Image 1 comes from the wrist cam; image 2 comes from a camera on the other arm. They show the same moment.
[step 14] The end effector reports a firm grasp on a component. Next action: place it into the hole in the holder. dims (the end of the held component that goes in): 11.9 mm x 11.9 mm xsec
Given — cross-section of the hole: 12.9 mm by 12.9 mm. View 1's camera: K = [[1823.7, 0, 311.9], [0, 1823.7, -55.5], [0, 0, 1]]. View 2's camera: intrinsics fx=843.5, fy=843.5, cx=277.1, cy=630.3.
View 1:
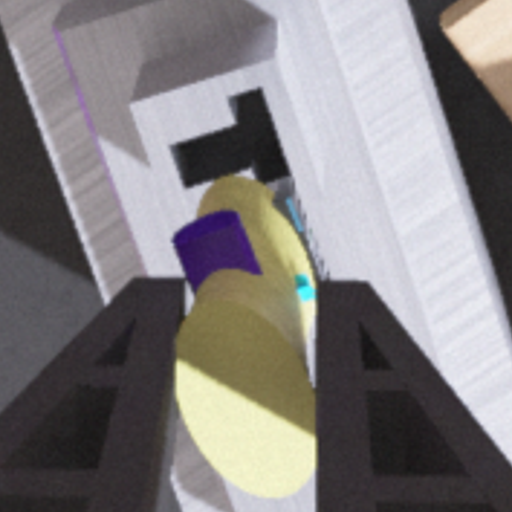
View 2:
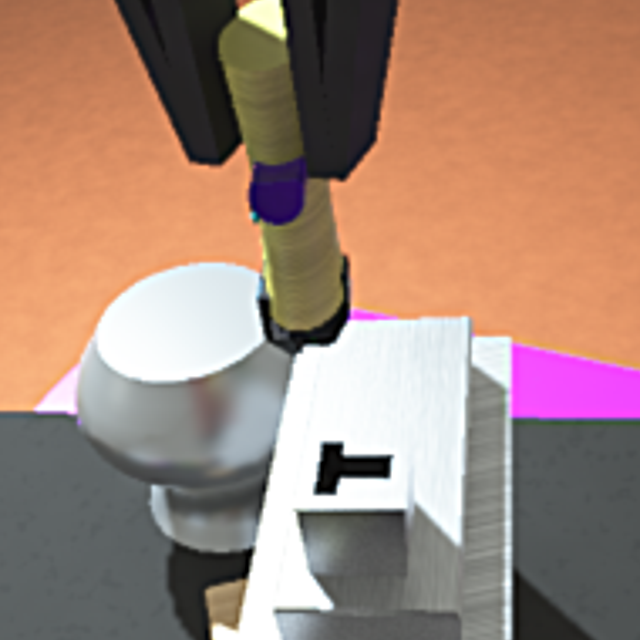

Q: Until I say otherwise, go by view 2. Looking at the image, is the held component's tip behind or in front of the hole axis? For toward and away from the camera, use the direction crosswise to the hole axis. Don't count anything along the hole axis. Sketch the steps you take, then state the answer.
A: View 2: tip at (314, 341), hole at (353, 467)
View 1: tip at (258, 228), hole at (227, 151)
Let g be the gap along the axis, d the offset away from view 2's camera, and s the offset to the right in view 2
s ≈ -3.6 mm
In view 2 it looks 18.9 mm out along the axis: 0.71 g + 0.71 d + 0.01 s = 18.9
In view 1 it looks 4.3 mm across the axis (right is positive): 0.6 d - 0.8 s = 4.3
Solving: g = 24.3 mm, d = 2.4 mm
Answer: Behind
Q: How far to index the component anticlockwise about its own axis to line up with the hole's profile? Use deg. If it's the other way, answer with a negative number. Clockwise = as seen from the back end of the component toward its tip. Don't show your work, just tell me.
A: -3
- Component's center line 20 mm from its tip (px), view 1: (253, 303)
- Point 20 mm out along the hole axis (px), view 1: (219, 210)
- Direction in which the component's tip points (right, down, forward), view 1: [-0.01, -0.21, 0.98]
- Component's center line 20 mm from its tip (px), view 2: (295, 210)
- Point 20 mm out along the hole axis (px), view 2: (342, 372)
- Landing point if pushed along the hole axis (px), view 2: (331, 461)
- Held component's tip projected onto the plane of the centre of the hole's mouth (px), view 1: (263, 154)
